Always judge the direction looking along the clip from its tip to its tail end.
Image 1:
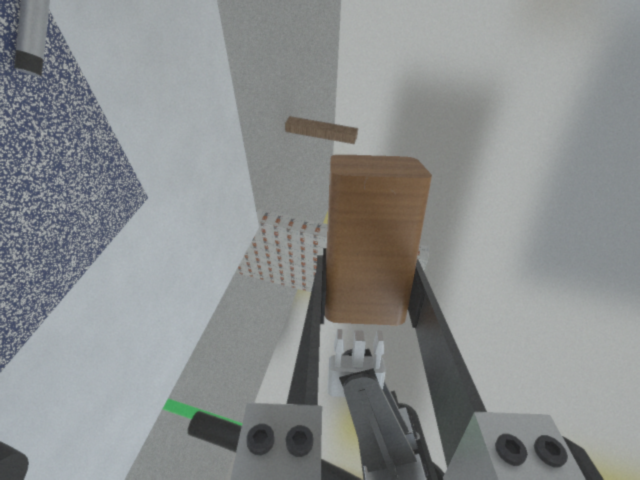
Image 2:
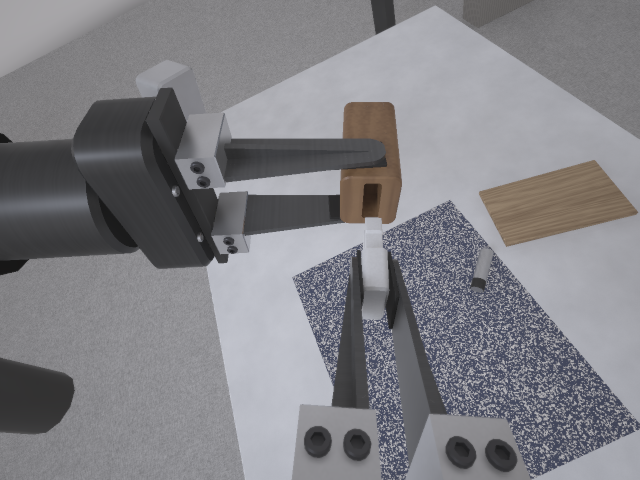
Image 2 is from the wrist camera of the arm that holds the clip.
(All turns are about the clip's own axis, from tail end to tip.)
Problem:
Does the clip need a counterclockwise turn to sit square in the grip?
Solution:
Yes
